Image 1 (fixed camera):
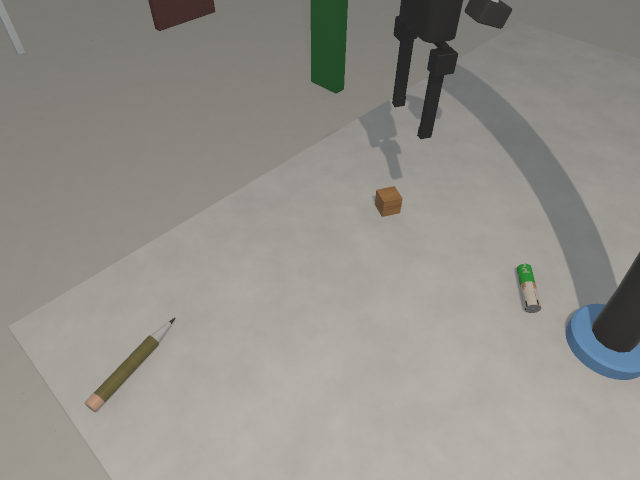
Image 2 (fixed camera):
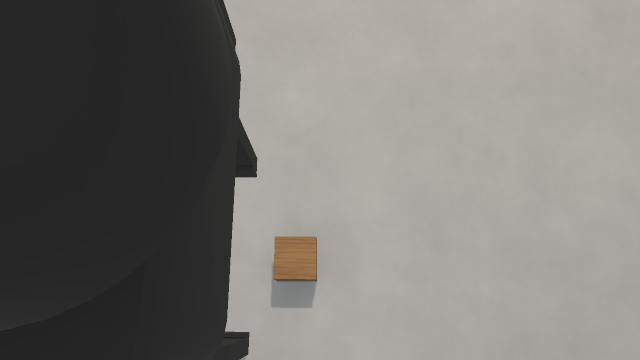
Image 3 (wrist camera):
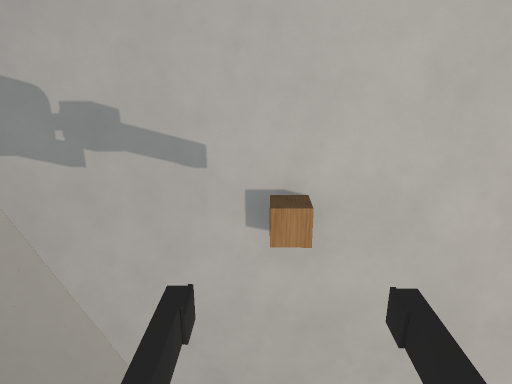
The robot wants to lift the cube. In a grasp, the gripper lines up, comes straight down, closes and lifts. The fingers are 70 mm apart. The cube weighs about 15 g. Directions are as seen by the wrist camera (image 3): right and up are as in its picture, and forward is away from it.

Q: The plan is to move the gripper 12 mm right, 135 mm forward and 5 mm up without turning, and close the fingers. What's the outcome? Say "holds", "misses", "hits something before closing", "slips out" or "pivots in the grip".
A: holds
